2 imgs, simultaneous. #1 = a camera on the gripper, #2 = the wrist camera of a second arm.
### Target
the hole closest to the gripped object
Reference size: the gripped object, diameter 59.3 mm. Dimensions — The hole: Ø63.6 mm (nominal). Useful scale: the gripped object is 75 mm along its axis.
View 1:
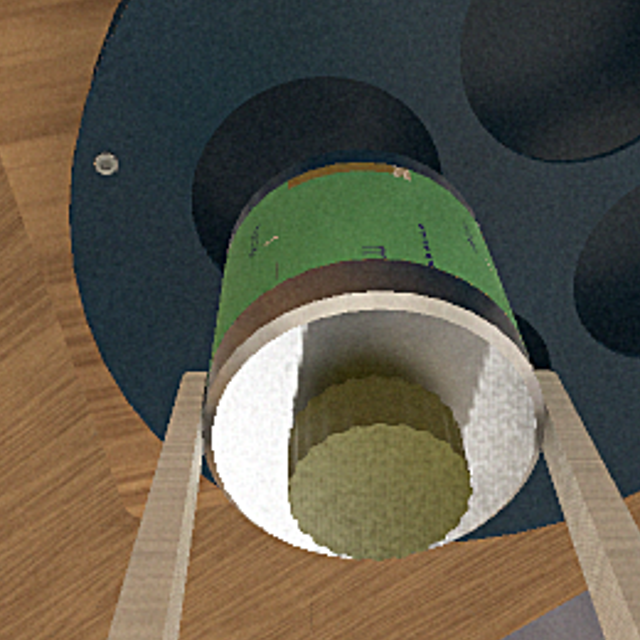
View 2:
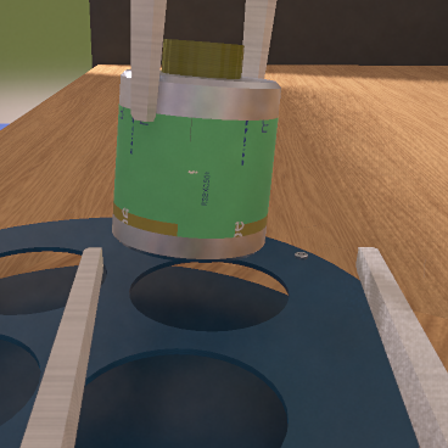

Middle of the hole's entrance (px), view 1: (319, 200)
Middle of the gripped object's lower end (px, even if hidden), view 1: (354, 264)
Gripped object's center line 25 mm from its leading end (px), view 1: (361, 323)
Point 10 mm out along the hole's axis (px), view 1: (324, 217)
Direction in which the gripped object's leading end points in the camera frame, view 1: [-0.01, -0.50, 0.87]
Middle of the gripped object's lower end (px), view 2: (187, 238)
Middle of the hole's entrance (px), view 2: (208, 289)
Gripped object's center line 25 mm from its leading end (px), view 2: (193, 175)
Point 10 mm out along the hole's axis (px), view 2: (209, 266)
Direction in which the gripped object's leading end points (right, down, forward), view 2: [-0.08, 0.98, 0.20]
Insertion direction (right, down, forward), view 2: [0.00, 0.96, 0.29]
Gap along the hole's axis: 22.2 mm
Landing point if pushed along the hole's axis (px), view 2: (188, 289)
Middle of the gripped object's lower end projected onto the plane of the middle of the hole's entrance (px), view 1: (339, 221)

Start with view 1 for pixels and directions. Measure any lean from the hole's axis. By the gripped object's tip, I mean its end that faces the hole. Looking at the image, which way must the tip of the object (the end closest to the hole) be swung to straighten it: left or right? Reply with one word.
left

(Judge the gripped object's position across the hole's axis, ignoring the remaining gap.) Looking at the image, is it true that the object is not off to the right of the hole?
No

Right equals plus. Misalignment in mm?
3.2 mm

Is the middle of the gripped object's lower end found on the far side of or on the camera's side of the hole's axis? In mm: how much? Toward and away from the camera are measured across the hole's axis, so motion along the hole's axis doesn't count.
7.7 mm to the far side

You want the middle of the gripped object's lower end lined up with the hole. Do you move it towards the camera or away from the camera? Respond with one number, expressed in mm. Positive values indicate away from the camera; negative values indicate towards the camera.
-7.7

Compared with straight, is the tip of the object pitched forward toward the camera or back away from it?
The tip is pitched back away from the camera.

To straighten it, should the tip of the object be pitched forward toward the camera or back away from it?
The tip should be pitched forward toward the camera.
